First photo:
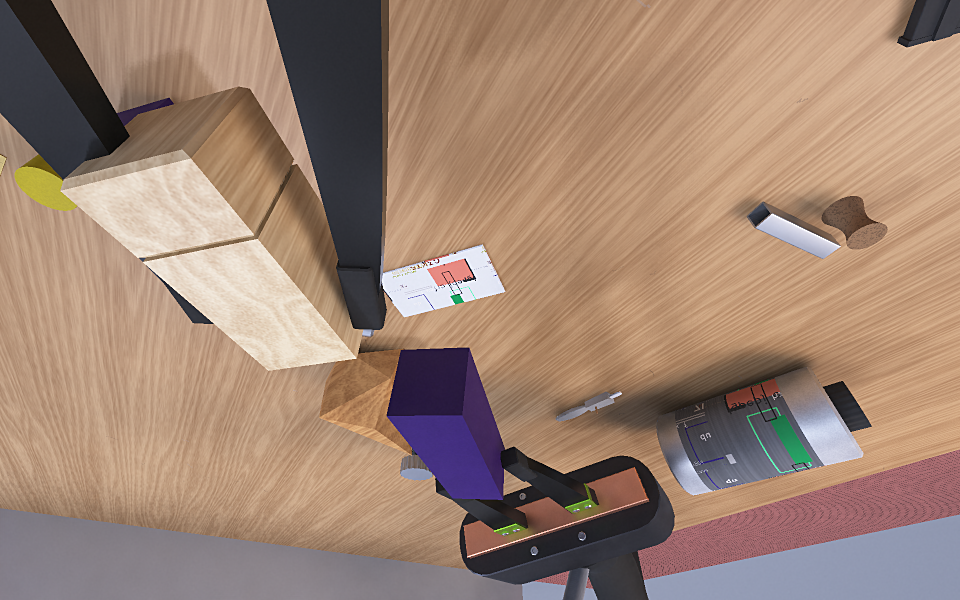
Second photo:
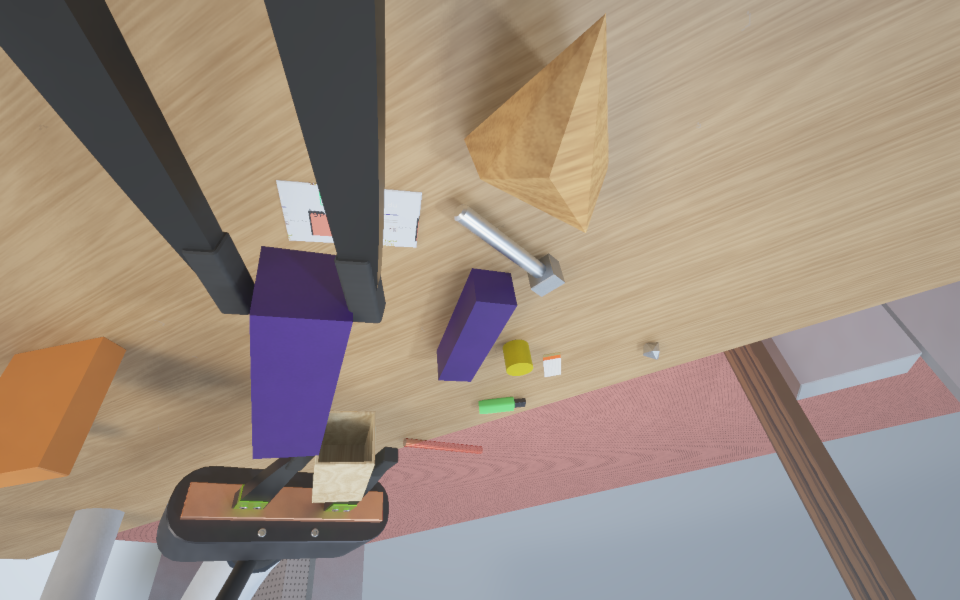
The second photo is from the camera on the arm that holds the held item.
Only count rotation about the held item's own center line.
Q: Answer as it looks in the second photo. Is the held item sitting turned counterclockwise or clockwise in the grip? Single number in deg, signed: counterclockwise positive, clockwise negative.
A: 14.3
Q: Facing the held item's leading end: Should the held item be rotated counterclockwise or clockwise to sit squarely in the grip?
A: counterclockwise
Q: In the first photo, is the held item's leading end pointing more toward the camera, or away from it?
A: toward
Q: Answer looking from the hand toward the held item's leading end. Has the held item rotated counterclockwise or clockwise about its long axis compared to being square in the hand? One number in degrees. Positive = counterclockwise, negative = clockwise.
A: 14.3
